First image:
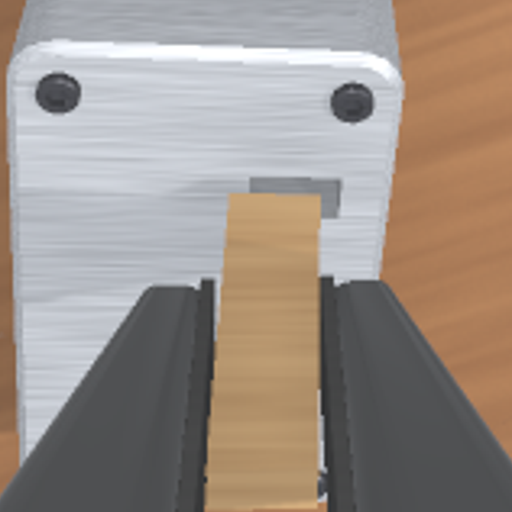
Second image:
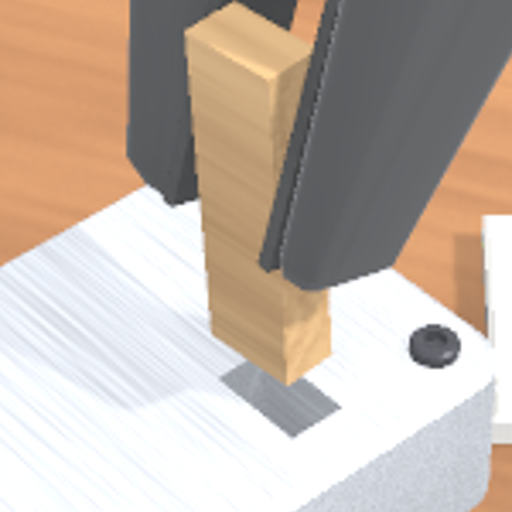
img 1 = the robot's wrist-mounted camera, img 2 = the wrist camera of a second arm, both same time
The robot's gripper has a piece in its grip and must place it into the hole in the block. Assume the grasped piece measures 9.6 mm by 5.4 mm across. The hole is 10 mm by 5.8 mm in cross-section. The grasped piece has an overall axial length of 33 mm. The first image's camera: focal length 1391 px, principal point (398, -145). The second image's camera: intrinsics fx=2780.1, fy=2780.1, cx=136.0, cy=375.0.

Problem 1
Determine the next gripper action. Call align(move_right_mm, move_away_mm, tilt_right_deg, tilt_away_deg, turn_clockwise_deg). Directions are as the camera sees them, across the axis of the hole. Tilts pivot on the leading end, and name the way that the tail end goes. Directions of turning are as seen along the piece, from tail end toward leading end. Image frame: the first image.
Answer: align(2.2, 1.2, 2, -1, 3)
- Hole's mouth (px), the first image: (294, 197)
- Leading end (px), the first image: (274, 212)
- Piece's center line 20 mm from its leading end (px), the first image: (267, 364)
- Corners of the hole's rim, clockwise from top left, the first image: (250, 176), (342, 178), (338, 218), (247, 216)
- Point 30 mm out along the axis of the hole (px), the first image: (299, 425)
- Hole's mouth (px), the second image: (279, 392)
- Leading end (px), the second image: (271, 344)
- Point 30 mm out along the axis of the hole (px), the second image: (277, 126)
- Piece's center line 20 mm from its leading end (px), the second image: (259, 168)
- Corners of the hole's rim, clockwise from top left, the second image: (217, 378), (267, 348), (342, 407), (292, 439)
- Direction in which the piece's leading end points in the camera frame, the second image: [0.08, 0.72, 0.69]
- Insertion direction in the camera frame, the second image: [0.04, 0.72, 0.70]
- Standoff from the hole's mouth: 3.6 mm
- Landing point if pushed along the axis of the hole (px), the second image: (271, 373)
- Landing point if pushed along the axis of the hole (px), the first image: (274, 190)

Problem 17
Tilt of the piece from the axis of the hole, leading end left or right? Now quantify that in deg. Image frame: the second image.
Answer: 2° right

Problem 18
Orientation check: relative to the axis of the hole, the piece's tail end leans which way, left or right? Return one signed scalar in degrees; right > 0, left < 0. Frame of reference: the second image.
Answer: -2
